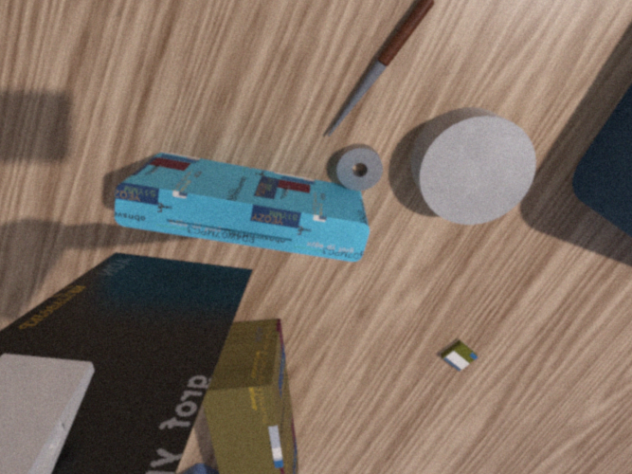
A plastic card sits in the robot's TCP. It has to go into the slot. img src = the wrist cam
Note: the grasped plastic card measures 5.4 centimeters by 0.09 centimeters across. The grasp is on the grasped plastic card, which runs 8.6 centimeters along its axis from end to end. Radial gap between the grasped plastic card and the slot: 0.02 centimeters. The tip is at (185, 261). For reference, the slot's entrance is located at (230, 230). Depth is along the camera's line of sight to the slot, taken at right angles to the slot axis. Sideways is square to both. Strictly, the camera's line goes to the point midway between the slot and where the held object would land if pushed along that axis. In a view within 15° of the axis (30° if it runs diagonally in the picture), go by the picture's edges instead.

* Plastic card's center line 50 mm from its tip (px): (116, 340)
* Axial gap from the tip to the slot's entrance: 13.7 mm
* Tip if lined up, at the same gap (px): (222, 250)
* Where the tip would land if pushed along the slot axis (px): (197, 241)
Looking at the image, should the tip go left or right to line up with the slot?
Right
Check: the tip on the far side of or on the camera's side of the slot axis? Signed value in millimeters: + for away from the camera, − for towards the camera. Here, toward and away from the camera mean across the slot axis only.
11.5
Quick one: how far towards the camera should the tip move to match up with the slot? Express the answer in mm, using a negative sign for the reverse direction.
11.5
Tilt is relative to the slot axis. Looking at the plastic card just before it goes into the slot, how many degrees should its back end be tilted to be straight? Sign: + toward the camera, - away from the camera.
-15.3°
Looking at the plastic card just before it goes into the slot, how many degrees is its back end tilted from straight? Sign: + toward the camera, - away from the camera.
+15.3°
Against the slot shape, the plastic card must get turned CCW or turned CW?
CW
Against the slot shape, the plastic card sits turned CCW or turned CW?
CCW
